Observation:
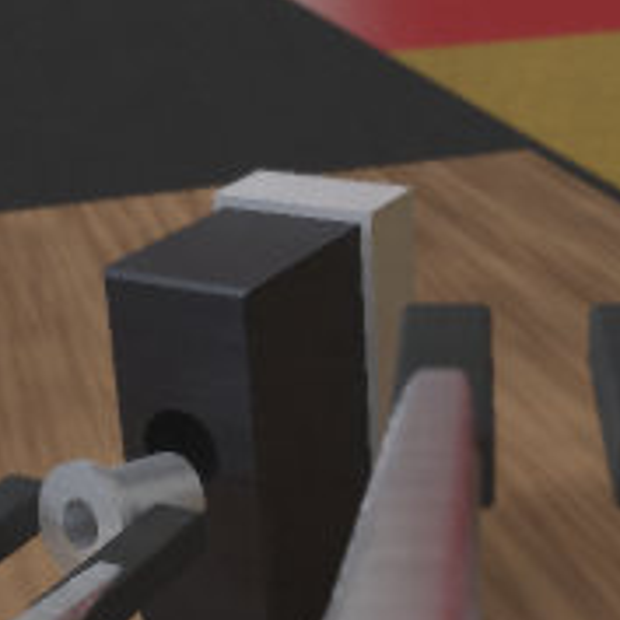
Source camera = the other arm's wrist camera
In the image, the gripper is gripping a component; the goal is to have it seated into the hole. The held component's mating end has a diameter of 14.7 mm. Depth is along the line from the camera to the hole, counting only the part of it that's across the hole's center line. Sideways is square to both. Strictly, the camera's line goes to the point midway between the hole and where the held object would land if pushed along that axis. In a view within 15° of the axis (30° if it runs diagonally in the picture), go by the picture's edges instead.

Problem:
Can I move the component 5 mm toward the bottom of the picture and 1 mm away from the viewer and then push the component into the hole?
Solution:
No. That move goes the wrong way. Swing the component's back end 15.5° toward the bottom of the picture and 2.3° toward the viewer, pivoting on its leading end. Shift the component 5 mm toward the top of the picture and 1 mm away from the viewer. Then guide it straight in.
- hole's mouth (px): [181, 449]
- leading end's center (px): [172, 495]
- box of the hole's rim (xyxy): [144, 409, 218, 489]
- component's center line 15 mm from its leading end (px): [102, 517]
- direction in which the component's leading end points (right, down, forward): [0.55, -0.11, 0.83]
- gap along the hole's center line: 9 mm
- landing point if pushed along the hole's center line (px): [203, 472]
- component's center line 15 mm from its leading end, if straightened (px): [117, 537]
